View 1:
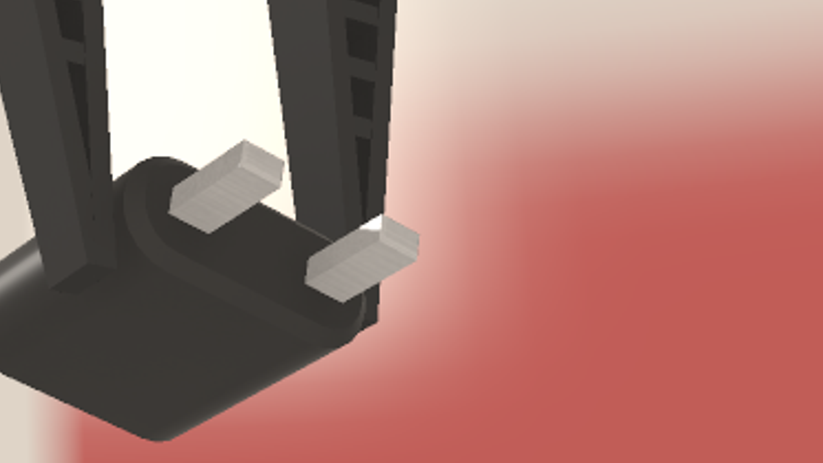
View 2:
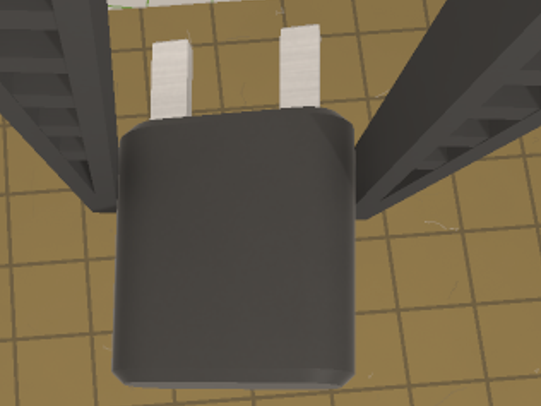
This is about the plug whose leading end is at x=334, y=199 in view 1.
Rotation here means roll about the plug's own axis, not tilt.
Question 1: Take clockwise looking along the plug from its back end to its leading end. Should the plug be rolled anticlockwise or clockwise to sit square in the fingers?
clockwise
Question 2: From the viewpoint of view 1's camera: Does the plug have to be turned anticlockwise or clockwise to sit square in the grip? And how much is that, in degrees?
anticlockwise, 15 deg
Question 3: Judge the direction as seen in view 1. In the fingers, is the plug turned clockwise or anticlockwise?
clockwise
